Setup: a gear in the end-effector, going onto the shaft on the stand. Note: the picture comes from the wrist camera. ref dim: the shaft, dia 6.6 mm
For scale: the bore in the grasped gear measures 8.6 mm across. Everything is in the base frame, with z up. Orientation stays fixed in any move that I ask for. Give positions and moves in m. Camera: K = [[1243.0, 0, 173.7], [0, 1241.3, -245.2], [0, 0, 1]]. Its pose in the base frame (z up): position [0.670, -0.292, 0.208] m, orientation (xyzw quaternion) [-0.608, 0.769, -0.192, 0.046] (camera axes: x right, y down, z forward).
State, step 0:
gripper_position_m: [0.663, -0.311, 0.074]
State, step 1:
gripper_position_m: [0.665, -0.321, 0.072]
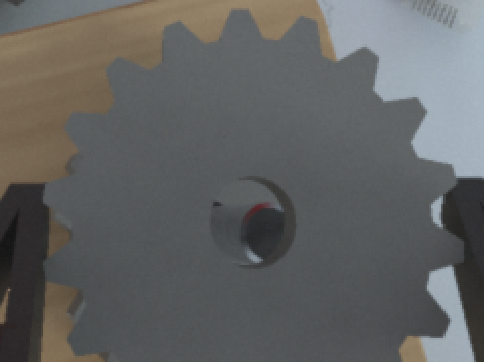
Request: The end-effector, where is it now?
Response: [0.665, -0.321, 0.072]

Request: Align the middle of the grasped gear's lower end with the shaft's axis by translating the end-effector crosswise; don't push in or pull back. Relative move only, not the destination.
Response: [-0.002, -0.003, 0.000]

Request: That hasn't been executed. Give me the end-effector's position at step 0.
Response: [0.663, -0.311, 0.074]
